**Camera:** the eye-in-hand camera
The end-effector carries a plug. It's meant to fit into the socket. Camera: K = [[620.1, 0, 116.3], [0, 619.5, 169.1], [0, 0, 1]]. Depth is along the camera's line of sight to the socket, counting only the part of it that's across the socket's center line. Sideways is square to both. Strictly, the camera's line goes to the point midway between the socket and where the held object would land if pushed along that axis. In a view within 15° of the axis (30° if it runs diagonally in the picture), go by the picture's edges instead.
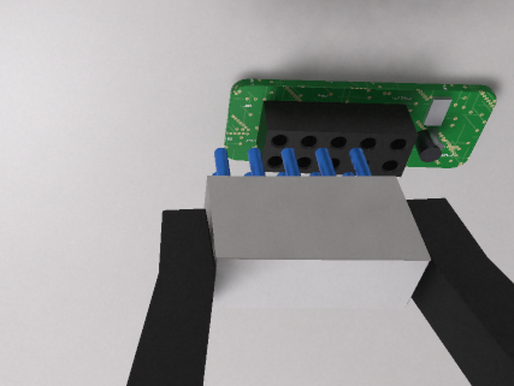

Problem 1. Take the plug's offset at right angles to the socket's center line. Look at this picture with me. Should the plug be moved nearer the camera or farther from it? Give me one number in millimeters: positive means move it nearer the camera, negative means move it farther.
-19.0 mm

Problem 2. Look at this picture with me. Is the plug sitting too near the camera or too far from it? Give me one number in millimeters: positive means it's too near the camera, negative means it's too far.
+19.0 mm

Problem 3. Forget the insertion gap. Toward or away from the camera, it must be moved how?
Away from the camera

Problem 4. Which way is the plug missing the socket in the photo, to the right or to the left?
It's missing it to the left.

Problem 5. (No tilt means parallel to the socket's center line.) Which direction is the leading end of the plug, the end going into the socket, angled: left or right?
left

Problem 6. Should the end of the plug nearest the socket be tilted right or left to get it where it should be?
right

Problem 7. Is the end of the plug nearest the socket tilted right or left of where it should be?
left
